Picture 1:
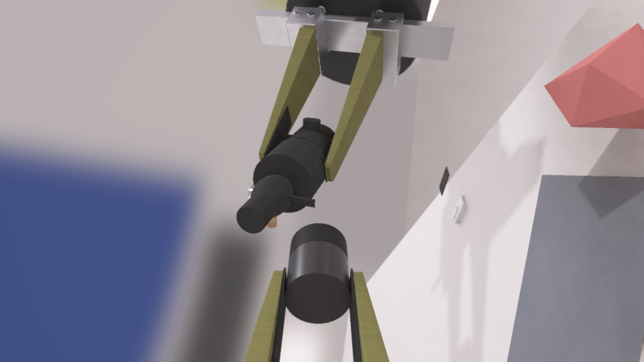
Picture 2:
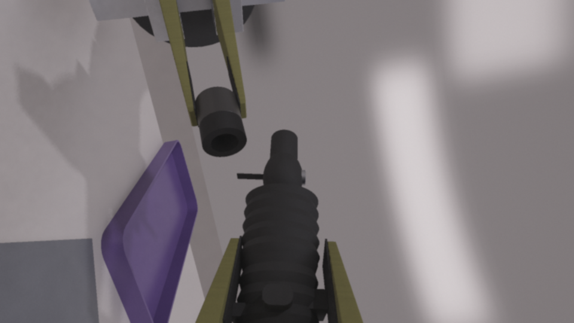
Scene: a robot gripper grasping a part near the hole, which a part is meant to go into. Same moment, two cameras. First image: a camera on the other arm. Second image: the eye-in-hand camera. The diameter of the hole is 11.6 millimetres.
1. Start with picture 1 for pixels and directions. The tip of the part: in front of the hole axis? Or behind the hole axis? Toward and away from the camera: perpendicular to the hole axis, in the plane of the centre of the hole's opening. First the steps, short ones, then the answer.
Picture 1: leading end at (250, 220), hole at (318, 246)
Picture 2: leading end at (284, 137), hole at (224, 143)
Let g be the gap along the axis, d the offset away from picture 1's camera, and s the offset to the right in picture 1
s ≈ -24.3 mm
In picture 1 it looks 8.5 mm out along the axis: 0.58 g - 0.8 d - 0.12 s = 8.5
In picture 2 it looks 2.7 mm out along the axis: 0.77 g + 0.63 d + 0.07 s = 2.7
Solving: g = 7.2 mm, d = -1.8 mm
Answer: In front
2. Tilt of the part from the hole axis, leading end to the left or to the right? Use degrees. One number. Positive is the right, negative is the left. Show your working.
Leading end at (250, 220)
50 mm back along its center line: (299, 165)
If it were straight, that would be at (267, 161)
The difference has a component of 31.6 px to the right
At about 2.22 px/mm, that's 31.6 / 2.22 = 14.2 mm
Its rear end leans asin(14.2 / 50) = 16° that way, so its leading end points to the left
Answer: -16
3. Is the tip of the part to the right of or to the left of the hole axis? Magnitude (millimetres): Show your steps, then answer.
Leading end at (250, 220), hole at (318, 246)
Gap along the axis ≈ 7.1 mm
Pushed straight in, it lands at (246, 232)
Its miss has a component of 73.7 px to the left
Scale that way ≈ 3.03 px/mm
Offset = 73.7 / 3.03 = 24.3 mm
Answer: Left, 24.3 mm
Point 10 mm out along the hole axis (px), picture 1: (319, 230)
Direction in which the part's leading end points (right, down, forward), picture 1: [-0.29, 0.40, -0.87]
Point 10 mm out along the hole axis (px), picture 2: (228, 161)
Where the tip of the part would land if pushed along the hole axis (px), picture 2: (280, 125)
